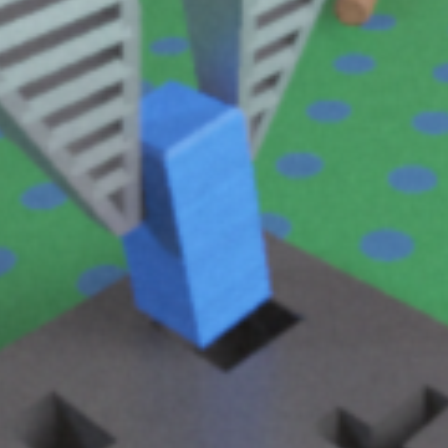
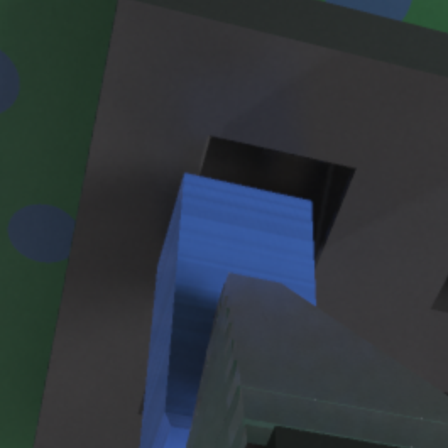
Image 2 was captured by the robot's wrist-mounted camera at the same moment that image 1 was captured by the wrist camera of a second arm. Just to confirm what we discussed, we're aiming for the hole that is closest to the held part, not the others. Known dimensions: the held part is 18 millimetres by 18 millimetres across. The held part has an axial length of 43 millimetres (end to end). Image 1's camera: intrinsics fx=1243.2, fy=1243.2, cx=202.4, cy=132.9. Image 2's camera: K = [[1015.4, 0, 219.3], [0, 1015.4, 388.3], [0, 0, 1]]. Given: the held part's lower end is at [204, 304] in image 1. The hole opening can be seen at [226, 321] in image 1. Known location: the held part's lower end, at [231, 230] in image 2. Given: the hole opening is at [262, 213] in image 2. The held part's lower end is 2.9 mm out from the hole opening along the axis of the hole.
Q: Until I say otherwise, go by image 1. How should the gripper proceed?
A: Tilt the held part's tail end 4.2° right and 3.1° farther from the camera, pivoting on its tip. Move the held part 4.1 mm right and 1.9 mm closer to the camera. Then push it straight in.
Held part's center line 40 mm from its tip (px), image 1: [171, 130]
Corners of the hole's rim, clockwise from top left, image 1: [151, 324], [227, 275], [303, 318], [225, 372]
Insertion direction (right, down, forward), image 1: [0.07, 0.86, 0.50]
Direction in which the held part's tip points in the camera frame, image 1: [0.14, 0.83, 0.54]
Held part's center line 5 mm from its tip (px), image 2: [231, 253]
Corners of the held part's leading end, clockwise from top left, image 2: [190, 175], [301, 200], [269, 279], [166, 258]
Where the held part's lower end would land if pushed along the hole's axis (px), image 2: [231, 218]
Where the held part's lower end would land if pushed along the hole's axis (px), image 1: [205, 316]
